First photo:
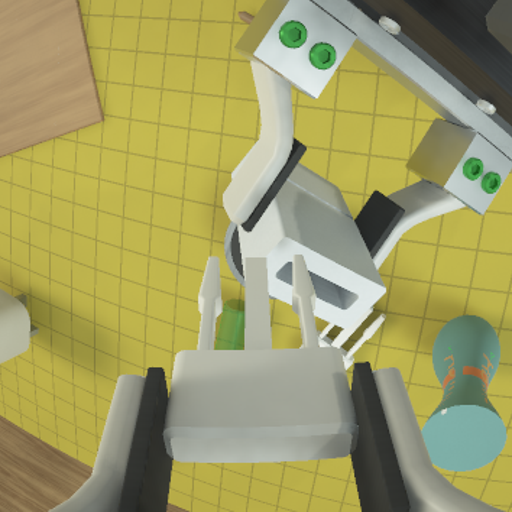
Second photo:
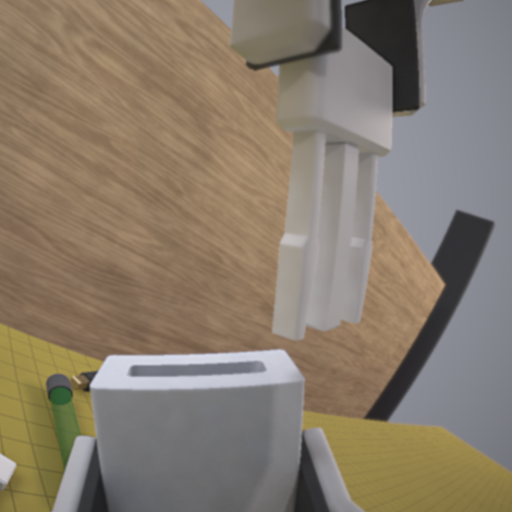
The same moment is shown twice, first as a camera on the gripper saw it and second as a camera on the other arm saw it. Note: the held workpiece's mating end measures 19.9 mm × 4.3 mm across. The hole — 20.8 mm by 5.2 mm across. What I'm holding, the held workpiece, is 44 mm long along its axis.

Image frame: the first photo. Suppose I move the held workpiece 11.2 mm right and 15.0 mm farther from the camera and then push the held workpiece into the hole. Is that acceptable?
No. Tilt the held workpiece's tail end 3.6 degrees right and 7.0 degrees farther from the camera, pivoting on its tip. Twist it 37.5 degrees clockwise, as seen from its tail end. Then make that move, and push it straight in.
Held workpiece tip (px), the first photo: (256, 265)
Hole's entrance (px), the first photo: (318, 287)
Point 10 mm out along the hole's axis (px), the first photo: (328, 318)
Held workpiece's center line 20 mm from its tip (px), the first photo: (257, 332)
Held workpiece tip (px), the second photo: (320, 327)
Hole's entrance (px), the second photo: (196, 369)
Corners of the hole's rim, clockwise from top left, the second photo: (130, 364), (262, 360), (268, 371), (125, 376)
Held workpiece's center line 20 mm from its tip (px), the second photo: (336, 193)
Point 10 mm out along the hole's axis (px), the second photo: (194, 306)
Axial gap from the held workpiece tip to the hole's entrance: 6.0 mm
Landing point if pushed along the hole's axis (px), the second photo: (319, 364)
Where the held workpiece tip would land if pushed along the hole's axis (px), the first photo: (253, 247)
